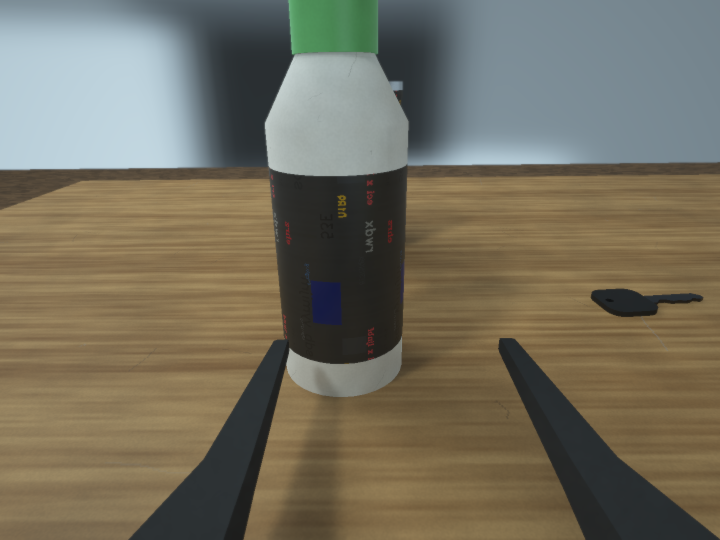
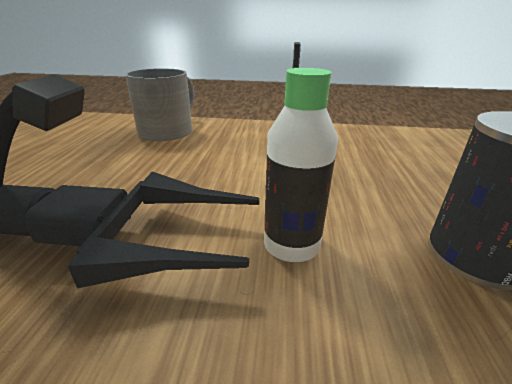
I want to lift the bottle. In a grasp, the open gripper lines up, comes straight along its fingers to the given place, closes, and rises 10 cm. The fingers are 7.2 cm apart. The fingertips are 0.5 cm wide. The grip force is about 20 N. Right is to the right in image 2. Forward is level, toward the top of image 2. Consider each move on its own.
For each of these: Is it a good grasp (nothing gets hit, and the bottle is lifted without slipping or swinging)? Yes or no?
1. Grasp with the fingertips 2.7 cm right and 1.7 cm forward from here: Yes
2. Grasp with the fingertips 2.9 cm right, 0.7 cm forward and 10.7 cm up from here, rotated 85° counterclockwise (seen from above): No
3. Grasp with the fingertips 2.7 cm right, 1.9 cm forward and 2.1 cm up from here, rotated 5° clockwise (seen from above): Yes
